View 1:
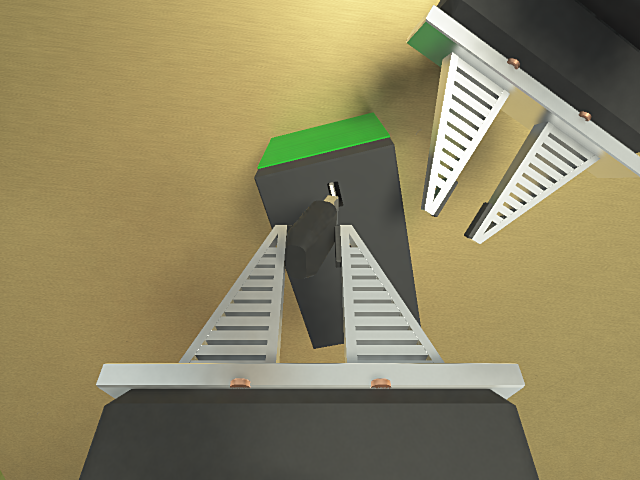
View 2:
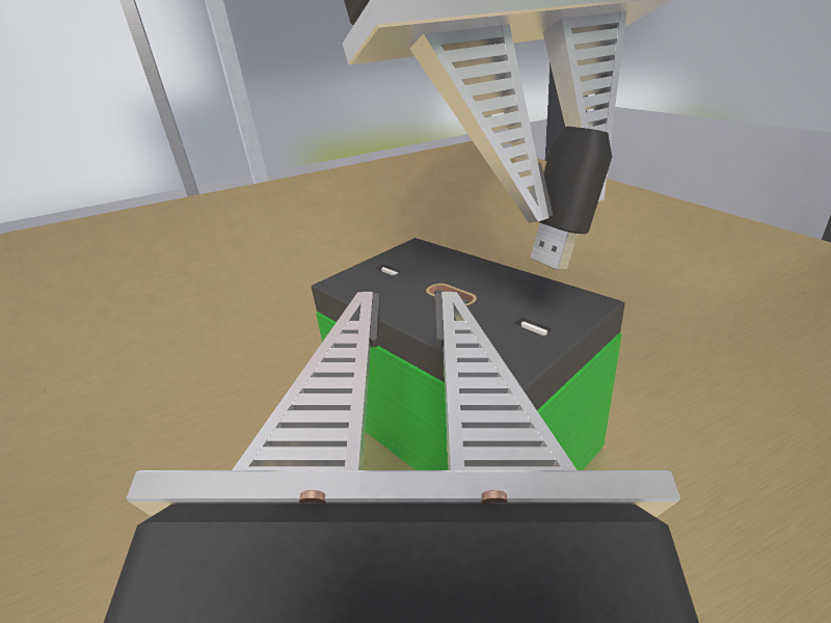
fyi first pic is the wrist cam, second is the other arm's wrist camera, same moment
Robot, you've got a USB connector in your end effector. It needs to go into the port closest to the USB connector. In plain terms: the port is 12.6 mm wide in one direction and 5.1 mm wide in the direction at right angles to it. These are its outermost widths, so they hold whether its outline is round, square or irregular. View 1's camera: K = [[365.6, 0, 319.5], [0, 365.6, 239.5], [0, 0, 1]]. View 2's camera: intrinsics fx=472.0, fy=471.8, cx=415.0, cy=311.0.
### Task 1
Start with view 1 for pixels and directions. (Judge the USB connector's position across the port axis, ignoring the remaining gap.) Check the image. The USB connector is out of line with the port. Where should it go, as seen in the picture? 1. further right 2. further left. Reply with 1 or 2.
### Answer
1

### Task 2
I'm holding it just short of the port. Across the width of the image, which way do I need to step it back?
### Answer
To the right.

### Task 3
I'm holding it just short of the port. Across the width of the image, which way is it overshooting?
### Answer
To the left.

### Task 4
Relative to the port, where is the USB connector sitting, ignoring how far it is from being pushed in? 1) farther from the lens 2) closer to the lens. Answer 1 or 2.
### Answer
2

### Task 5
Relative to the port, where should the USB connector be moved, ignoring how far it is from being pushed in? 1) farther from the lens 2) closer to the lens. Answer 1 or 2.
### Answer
1

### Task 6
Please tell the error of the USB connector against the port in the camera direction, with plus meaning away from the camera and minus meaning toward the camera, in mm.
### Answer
-3.7 mm

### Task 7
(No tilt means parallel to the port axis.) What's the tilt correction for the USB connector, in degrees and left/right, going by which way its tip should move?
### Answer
18° left

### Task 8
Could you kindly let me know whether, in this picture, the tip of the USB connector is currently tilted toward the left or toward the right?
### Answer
The tip is tilted toward the right.

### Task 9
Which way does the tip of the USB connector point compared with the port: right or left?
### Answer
Right

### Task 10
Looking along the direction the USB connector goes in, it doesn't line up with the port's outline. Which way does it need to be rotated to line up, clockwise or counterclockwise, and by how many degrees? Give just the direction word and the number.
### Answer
counterclockwise 14

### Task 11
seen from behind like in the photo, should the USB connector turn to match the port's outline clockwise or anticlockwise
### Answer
anticlockwise
